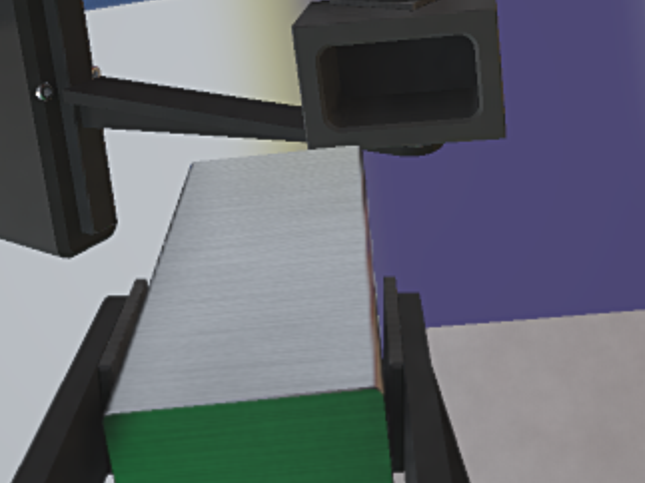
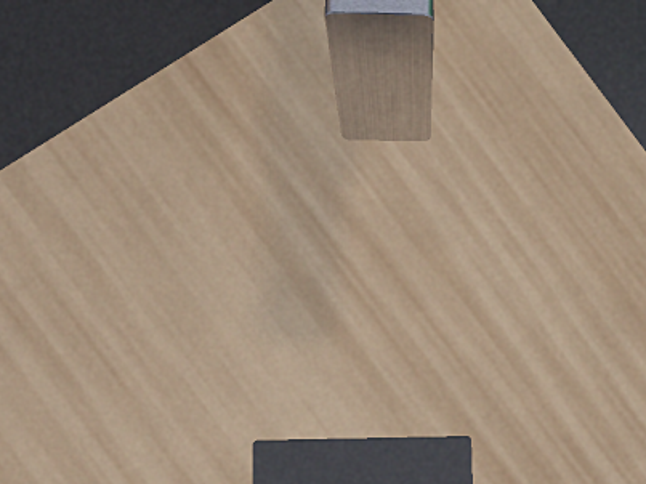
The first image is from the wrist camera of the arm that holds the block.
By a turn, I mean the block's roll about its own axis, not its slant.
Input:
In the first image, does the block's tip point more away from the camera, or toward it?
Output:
Away
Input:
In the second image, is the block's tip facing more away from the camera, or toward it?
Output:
Toward
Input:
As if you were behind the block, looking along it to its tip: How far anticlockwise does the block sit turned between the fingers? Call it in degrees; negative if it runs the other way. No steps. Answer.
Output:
5
